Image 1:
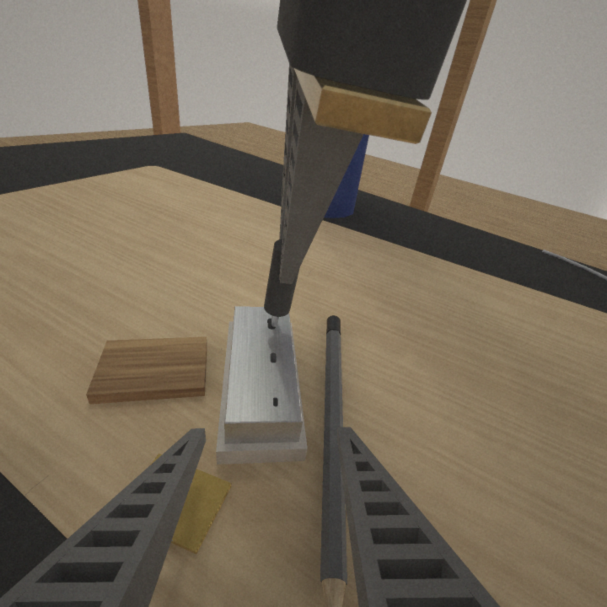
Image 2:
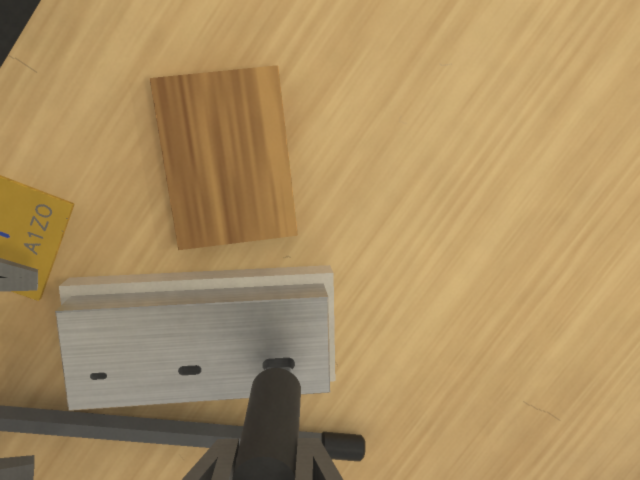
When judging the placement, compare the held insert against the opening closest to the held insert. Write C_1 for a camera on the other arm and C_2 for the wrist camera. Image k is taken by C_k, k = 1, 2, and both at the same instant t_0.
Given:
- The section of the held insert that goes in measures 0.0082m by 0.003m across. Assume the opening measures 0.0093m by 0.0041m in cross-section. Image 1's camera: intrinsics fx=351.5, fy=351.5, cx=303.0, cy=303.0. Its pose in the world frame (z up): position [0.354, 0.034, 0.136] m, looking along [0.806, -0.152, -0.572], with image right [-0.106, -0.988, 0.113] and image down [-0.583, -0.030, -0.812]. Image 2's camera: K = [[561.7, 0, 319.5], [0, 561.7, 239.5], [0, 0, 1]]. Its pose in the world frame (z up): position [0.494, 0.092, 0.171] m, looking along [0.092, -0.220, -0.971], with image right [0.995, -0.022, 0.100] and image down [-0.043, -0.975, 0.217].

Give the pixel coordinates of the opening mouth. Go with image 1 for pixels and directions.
(271, 323)
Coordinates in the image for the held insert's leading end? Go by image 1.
(274, 321)
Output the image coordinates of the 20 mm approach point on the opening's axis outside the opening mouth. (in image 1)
(274, 291)
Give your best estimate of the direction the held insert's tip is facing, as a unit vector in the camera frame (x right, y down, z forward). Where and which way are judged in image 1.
[-0.20, 0.75, 0.63]
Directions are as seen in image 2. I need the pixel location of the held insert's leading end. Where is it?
(278, 371)
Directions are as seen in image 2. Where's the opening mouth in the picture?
(278, 364)
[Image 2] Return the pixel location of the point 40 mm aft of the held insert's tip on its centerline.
(266, 467)
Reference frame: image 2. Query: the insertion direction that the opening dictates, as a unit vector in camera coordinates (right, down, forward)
[-0.10, -0.22, 0.97]
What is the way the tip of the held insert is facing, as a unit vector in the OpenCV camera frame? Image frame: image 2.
[0.00, -0.29, 0.96]
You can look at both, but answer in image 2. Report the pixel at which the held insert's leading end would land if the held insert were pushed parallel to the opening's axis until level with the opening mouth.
(278, 369)
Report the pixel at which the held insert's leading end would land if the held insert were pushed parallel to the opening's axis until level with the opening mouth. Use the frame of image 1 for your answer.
(274, 323)
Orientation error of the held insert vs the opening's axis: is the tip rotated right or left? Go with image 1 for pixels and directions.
left
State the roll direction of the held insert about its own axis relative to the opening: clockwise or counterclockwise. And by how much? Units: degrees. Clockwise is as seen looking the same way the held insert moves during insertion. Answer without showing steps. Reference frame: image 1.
clockwise, 1°
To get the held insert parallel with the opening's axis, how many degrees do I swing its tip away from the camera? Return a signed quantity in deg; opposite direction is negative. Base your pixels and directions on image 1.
-5
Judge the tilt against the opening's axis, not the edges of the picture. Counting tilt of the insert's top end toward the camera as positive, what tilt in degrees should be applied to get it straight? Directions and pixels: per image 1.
-5°
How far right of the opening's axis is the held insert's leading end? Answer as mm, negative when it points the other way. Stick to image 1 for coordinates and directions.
1.3
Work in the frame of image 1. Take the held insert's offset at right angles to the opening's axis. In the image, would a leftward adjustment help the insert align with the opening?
Yes
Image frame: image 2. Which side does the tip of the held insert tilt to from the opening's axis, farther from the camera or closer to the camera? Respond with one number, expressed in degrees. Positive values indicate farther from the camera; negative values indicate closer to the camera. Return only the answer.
-4
